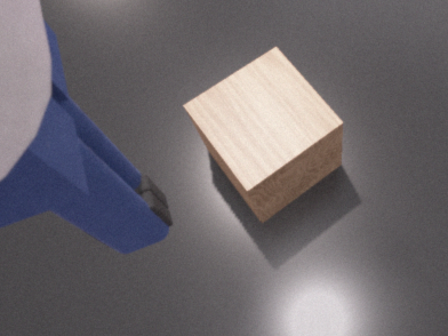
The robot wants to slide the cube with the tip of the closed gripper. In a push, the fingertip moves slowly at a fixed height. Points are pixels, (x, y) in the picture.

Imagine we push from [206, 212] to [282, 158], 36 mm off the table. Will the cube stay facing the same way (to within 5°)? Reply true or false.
false
